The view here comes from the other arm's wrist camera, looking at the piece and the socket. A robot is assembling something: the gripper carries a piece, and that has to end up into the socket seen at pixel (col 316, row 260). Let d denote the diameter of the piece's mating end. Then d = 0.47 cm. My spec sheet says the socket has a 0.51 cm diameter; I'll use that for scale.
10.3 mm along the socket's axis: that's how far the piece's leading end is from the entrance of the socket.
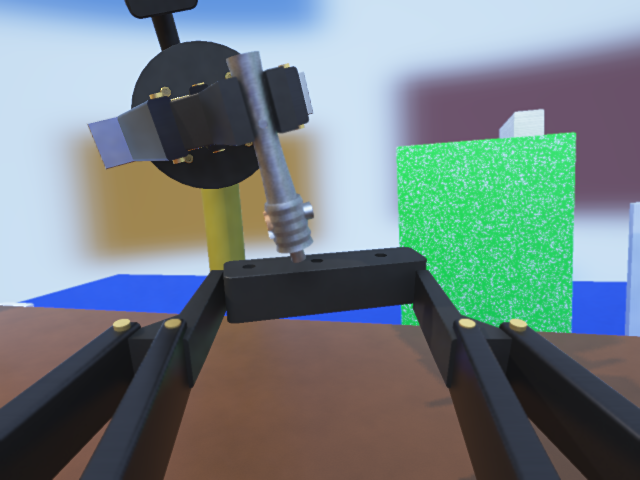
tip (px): [298, 259]
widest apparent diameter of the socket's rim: 13 px
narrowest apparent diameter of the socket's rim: 4 px
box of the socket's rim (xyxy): [310, 258, 323, 262]
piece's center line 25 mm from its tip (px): [278, 186]
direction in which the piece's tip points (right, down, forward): [0.23, 0.91, 0.33]
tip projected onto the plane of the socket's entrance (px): [299, 289]

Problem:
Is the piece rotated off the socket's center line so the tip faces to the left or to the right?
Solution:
right

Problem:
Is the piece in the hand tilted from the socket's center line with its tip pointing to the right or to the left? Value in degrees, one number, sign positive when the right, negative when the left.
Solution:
13

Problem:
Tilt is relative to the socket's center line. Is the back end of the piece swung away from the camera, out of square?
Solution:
No

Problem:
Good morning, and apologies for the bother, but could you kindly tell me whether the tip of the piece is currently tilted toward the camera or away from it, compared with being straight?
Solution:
Away

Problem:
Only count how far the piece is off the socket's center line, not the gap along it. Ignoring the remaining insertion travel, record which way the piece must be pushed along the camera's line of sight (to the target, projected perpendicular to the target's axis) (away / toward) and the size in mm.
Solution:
Away, 29.7 mm

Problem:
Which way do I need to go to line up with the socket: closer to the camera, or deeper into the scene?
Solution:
Deeper into the scene.
